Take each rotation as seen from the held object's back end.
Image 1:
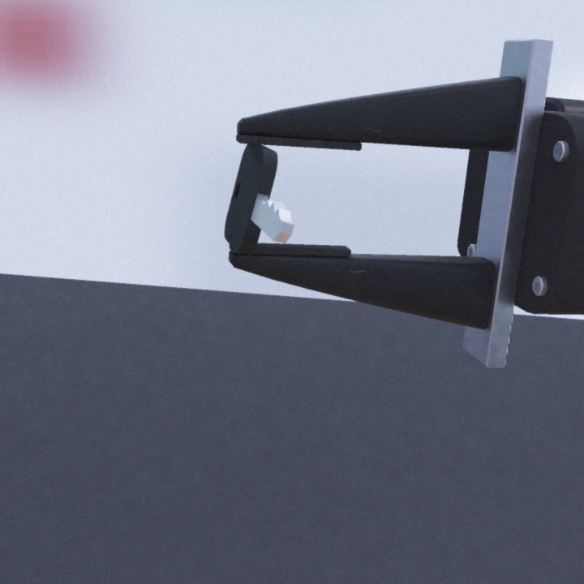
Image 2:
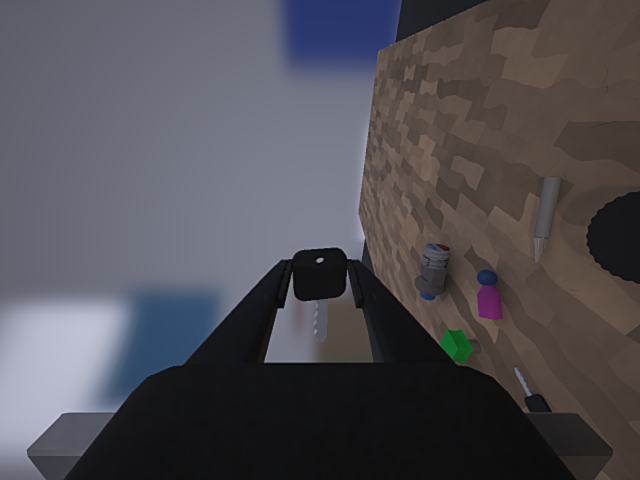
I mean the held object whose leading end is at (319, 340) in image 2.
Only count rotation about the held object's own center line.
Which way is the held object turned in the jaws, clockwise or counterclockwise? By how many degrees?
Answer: 10.8 degrees counterclockwise
